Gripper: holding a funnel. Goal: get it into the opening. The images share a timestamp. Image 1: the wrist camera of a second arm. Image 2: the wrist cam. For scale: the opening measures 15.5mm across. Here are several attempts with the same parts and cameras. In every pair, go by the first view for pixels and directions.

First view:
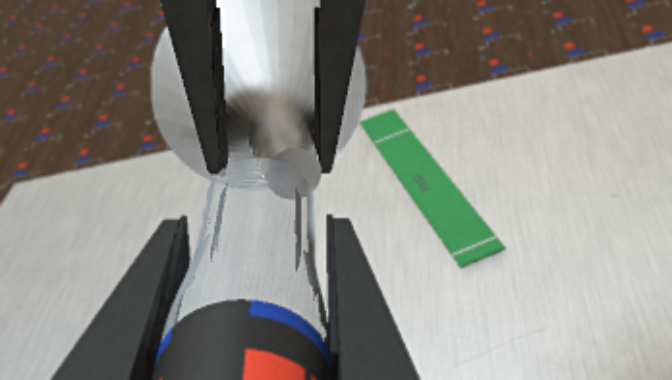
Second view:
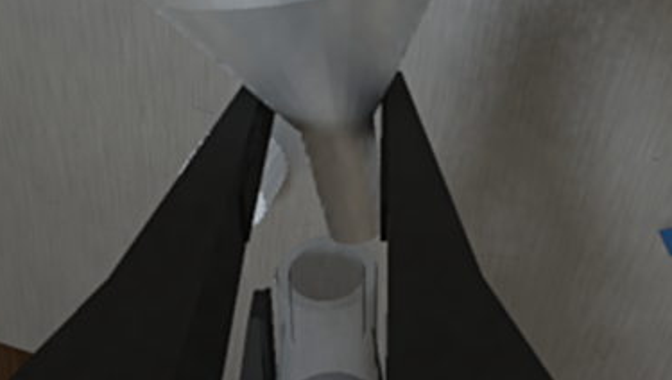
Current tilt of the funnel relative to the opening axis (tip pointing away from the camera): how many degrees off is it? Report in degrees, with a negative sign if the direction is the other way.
-8
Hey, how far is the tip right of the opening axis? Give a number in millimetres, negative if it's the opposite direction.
6.1
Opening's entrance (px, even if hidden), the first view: (260, 205)

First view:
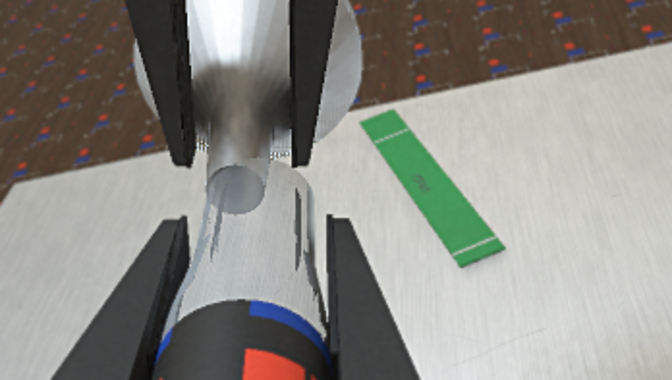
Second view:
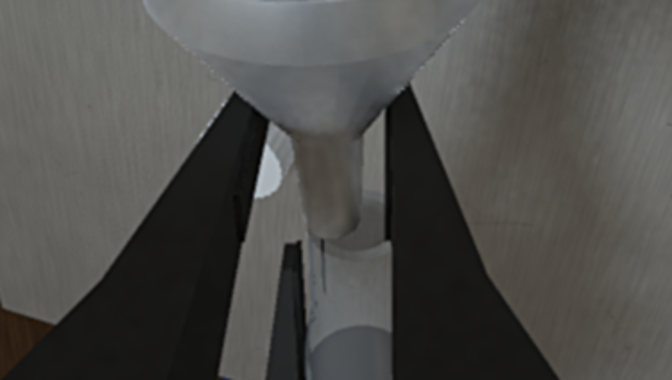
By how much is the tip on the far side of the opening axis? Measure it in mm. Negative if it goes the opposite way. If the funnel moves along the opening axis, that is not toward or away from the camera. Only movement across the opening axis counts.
-0.9
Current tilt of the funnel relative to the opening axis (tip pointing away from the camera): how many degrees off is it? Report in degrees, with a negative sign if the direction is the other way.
2
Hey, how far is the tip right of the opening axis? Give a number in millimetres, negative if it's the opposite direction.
-5.1
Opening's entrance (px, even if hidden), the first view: (260, 205)

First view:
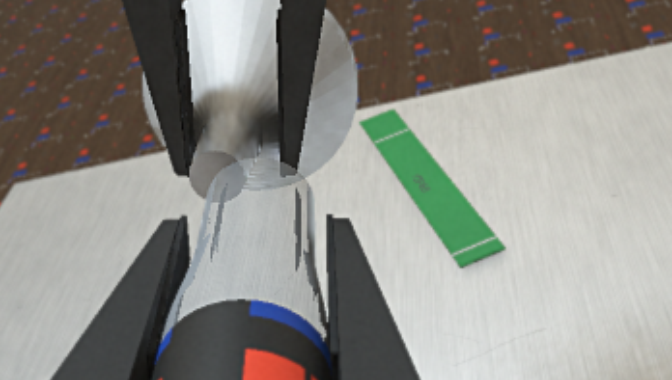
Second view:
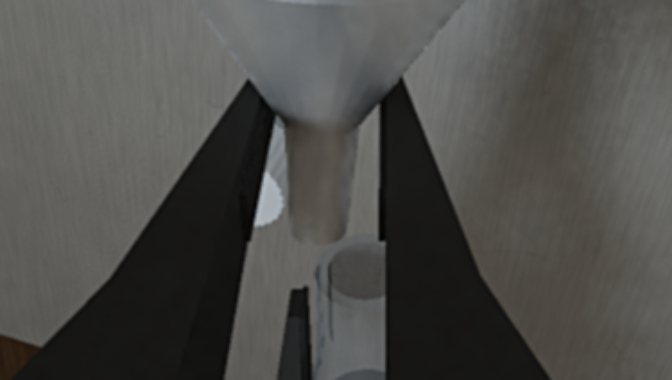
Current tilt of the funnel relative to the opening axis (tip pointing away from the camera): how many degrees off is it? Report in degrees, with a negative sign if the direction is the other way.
-6
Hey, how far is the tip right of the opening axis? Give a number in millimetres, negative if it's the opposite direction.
-9.1
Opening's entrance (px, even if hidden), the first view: (260, 205)

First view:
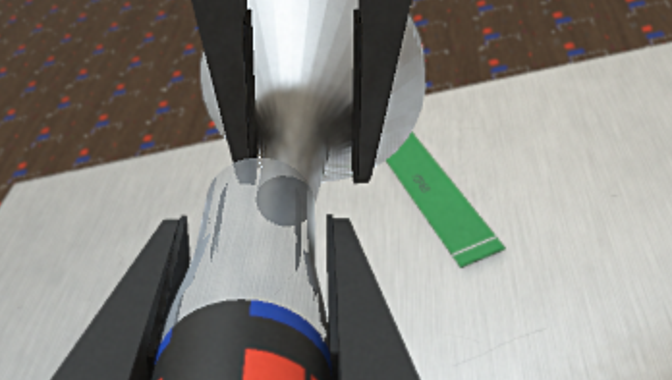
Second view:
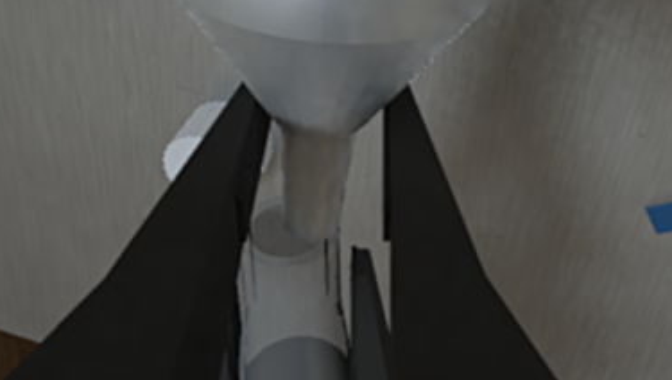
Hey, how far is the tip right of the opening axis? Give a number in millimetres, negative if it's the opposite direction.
4.6
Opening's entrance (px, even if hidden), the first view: (260, 205)
